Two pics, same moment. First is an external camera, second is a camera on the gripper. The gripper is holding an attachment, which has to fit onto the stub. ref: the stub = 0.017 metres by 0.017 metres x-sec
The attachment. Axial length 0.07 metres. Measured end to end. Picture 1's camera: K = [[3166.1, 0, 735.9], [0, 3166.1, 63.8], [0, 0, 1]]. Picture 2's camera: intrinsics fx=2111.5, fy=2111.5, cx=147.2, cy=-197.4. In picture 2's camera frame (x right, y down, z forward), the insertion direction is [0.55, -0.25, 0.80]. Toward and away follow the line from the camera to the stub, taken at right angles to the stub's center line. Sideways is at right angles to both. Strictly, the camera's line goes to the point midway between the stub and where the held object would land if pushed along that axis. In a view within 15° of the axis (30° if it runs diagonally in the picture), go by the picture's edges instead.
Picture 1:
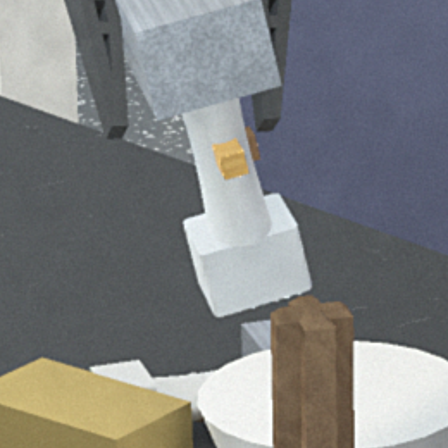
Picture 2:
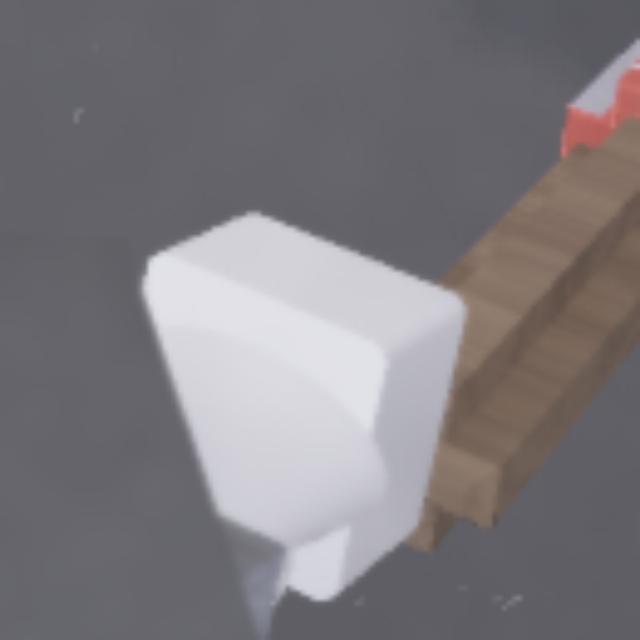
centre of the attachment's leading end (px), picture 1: (255, 286)
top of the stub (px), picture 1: (311, 306)
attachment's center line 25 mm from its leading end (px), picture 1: (229, 181)
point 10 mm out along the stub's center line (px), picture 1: (311, 263)
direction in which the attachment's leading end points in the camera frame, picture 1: [0.17, 0.91, 0.37]
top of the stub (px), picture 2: (397, 471)
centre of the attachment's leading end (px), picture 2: (328, 370)
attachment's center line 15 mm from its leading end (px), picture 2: (240, 423)
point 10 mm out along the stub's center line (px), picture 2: (343, 532)
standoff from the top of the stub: 8 mm
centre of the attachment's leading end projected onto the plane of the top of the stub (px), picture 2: (371, 328)
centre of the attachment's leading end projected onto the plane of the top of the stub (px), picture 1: (256, 319)

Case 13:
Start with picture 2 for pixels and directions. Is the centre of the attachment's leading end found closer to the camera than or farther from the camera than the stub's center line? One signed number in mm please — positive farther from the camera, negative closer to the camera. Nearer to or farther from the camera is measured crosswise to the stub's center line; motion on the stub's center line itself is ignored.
-9

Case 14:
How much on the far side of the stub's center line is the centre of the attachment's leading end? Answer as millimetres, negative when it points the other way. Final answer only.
-9

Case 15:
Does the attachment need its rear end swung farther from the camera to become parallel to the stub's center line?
yes

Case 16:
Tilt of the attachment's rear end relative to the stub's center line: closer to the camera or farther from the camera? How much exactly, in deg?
10° closer

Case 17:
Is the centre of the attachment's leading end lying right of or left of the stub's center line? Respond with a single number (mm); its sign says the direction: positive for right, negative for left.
-10

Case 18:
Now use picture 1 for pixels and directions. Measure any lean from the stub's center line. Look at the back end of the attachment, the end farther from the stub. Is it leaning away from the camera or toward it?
Toward it

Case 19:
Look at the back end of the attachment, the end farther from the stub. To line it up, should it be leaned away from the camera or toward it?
Away
